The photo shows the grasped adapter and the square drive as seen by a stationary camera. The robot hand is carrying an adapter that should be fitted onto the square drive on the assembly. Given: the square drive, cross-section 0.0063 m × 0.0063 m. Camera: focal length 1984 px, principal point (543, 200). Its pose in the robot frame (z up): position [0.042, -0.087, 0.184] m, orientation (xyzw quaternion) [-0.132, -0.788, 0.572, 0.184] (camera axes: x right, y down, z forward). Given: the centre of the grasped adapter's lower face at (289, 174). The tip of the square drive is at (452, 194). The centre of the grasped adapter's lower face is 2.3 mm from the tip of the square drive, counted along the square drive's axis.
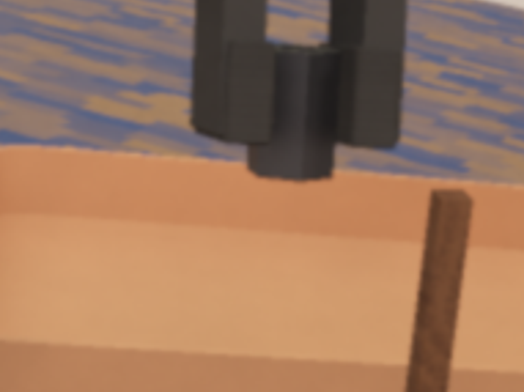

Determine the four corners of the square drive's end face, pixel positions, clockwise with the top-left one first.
(430, 188), (462, 189), (474, 200), (441, 199)
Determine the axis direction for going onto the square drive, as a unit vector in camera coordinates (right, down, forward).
[-0.14, 0.95, 0.28]
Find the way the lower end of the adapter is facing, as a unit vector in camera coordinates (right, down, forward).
[-0.08, 0.98, 0.16]
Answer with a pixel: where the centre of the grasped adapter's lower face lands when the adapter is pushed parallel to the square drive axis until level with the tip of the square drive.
(288, 187)
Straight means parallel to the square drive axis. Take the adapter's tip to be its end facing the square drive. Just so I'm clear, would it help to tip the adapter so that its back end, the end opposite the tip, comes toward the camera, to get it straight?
Yes
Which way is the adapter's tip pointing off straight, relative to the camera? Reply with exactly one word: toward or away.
toward
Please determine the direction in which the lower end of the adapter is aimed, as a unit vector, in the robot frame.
[0.00, 0.13, -0.99]
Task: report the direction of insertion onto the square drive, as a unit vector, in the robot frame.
[0.00, 0.00, -1.00]
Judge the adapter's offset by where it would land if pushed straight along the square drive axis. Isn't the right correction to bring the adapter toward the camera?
No
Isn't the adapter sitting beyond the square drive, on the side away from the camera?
No
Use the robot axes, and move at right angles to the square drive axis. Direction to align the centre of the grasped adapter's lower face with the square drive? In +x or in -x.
-x
